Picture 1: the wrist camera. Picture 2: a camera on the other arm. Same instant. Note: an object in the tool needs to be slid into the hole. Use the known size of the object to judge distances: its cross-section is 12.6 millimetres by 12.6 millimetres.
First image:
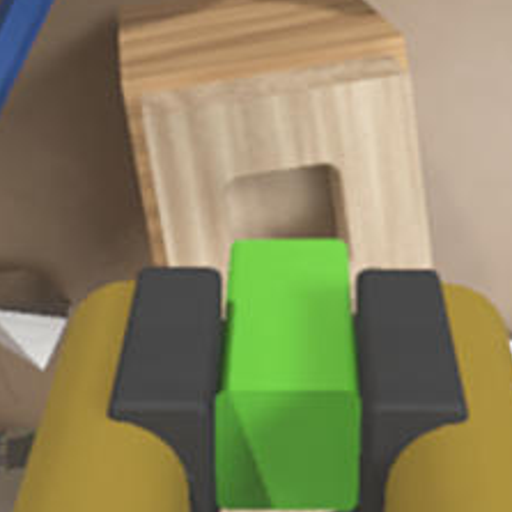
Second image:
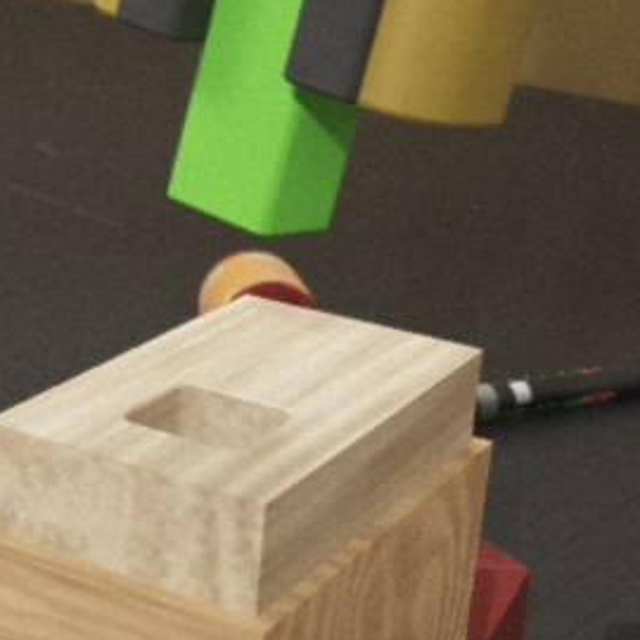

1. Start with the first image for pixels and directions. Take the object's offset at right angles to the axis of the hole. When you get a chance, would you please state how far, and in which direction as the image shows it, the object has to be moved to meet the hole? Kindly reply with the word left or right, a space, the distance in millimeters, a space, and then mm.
right 3 mm
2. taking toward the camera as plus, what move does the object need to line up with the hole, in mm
-1 mm
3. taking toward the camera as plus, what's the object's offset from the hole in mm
+1 mm
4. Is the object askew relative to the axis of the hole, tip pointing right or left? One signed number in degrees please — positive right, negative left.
9
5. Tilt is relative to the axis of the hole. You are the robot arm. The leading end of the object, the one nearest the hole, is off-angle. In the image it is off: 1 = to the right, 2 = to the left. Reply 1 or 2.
1
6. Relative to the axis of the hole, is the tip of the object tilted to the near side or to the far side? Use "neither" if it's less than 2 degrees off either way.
Near side
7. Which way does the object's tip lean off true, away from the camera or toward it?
Toward
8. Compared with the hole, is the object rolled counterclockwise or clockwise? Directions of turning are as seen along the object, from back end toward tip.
Clockwise
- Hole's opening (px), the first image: [288, 226]
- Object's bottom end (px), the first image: [288, 292]
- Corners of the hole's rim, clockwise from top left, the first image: [222, 181], [337, 162], [352, 269], [240, 290]
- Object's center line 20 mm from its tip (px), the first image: [287, 390]
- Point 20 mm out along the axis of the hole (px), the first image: [311, 283]
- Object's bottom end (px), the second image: [248, 210]
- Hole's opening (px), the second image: [210, 414]
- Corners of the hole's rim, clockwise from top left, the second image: [118, 417], [186, 381], [300, 411], [237, 451]
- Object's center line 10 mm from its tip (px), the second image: [273, 115]
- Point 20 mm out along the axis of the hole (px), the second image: [224, 234]
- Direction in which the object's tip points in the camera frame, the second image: [-0.23, 0.92, 0.31]
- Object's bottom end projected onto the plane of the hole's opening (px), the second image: [230, 423]
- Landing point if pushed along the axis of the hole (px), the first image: [265, 225]
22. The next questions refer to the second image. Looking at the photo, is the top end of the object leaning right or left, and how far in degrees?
Right, 10°
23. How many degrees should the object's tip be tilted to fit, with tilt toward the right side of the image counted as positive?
10°
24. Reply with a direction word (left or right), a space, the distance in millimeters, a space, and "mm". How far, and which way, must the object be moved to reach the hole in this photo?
left 2 mm
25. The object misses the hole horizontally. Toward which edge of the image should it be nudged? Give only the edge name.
left
